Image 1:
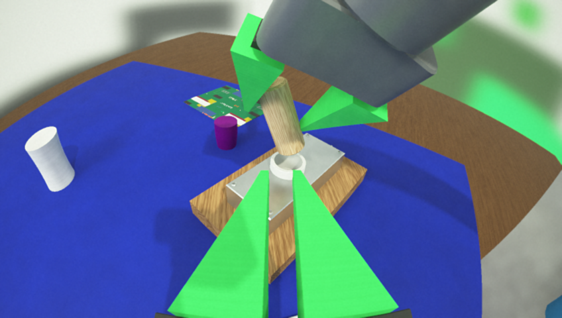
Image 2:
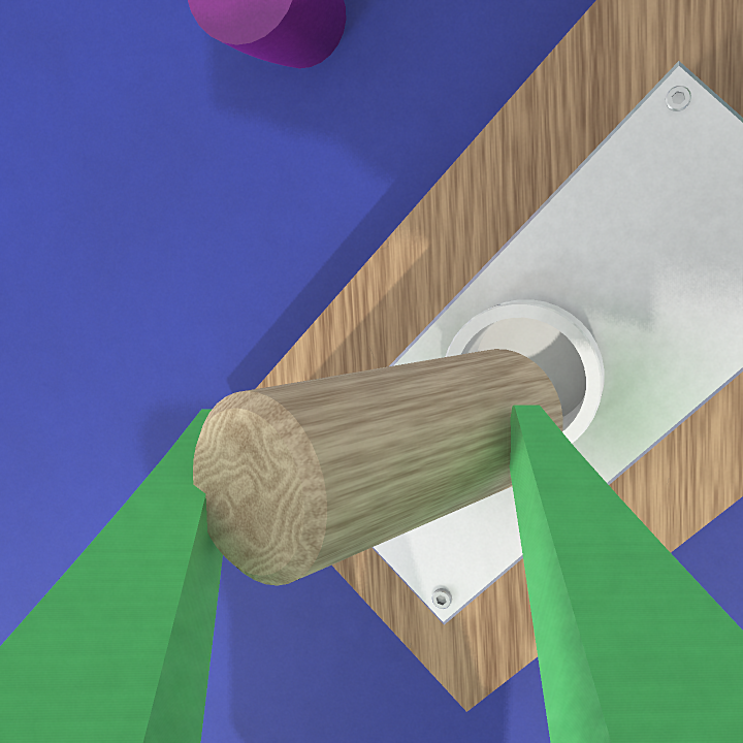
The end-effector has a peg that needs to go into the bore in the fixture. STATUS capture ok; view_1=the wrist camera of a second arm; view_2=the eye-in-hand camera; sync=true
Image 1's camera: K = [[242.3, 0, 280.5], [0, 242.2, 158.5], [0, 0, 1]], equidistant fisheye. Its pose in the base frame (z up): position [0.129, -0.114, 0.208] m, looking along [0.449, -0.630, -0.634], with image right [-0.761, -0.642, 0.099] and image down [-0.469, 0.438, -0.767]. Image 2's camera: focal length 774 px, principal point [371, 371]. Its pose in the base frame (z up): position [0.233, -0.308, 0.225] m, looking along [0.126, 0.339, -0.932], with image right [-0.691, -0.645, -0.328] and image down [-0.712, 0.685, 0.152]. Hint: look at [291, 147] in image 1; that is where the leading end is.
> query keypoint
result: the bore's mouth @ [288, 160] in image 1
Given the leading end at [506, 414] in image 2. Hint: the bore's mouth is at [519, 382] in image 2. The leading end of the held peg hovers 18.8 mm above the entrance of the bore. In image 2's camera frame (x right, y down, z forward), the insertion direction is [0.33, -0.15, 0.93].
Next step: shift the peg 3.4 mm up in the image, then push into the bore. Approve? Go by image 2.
No. Swing the peg's rear end 21.4° right, pivoting on its leading end. Then make that move, and push it straight in.
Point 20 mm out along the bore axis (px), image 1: [290, 144]
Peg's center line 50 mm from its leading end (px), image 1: [276, 101]
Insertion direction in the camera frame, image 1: [-0.10, 0.77, 0.63]
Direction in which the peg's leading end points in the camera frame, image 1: [0.27, 0.74, 0.62]
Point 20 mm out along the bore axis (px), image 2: [503, 399]
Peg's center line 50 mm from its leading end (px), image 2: [333, 465]
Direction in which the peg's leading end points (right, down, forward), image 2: [0.65, -0.11, 0.75]
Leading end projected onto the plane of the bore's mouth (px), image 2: [520, 397]
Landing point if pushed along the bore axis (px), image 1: [289, 162]
